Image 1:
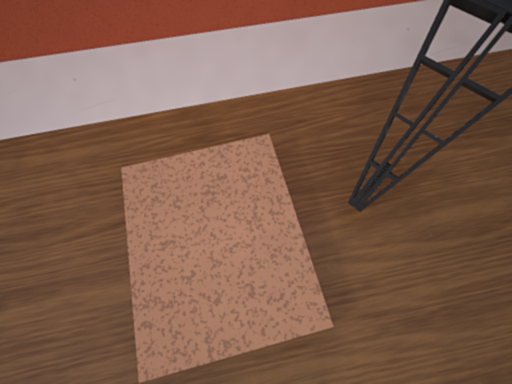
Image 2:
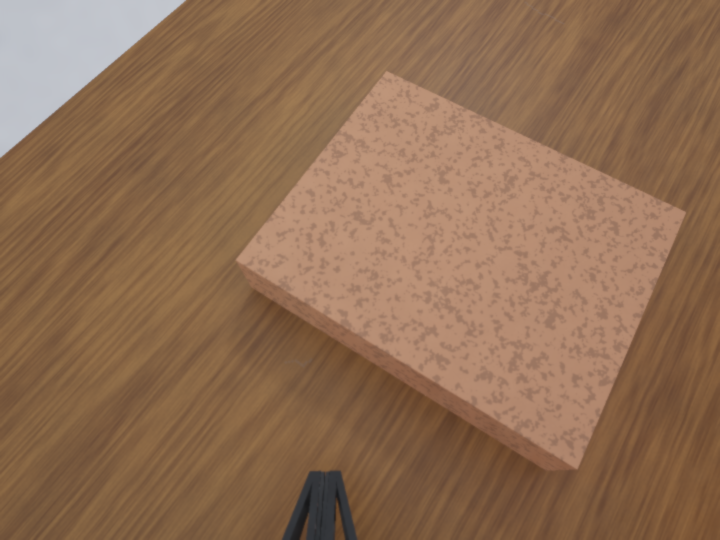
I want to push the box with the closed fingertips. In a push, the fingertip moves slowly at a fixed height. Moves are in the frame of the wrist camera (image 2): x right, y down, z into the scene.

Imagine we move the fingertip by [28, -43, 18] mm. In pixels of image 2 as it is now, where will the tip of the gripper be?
[418, 316]

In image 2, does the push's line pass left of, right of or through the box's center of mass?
Through it

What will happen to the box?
It slides along with almost no turn.
